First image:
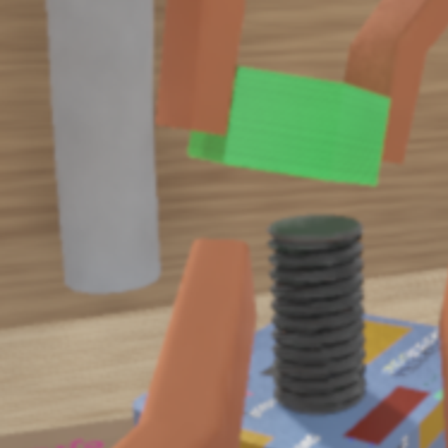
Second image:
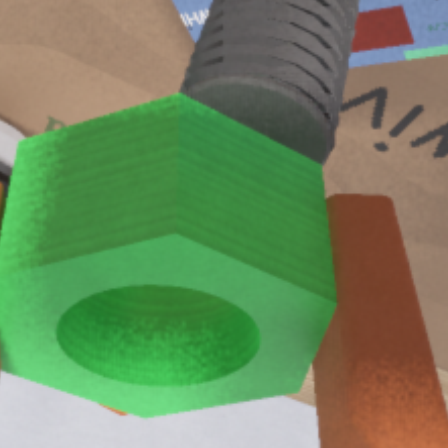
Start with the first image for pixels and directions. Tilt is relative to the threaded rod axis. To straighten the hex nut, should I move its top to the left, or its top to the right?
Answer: Top to the left
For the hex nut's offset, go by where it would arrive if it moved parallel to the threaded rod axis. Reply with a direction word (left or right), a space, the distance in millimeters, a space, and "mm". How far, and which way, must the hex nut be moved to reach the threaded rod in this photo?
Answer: right 7.4 mm
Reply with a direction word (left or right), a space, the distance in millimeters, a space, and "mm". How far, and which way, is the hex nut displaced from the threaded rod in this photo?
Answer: left 7.4 mm
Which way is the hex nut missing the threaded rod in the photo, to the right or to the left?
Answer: It's missing it to the left.
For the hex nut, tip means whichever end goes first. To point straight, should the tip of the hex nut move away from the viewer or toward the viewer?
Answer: away
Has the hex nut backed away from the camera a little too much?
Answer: No
